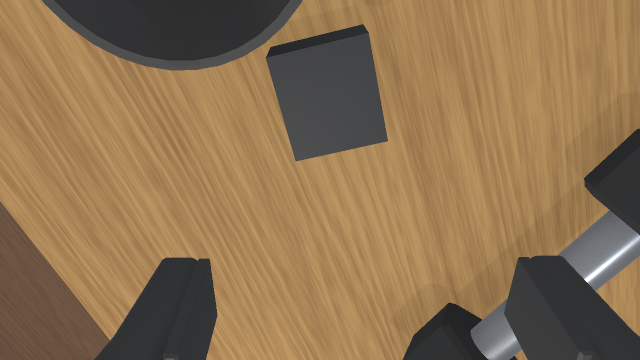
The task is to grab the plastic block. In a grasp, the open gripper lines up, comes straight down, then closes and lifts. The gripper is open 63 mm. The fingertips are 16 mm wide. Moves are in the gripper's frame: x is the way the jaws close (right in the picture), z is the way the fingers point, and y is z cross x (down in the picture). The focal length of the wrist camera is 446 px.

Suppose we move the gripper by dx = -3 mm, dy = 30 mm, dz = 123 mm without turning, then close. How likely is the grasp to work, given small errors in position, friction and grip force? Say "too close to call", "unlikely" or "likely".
unlikely

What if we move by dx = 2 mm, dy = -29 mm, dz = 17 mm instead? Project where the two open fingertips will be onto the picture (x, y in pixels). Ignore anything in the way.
[223, 131] and [512, 130]
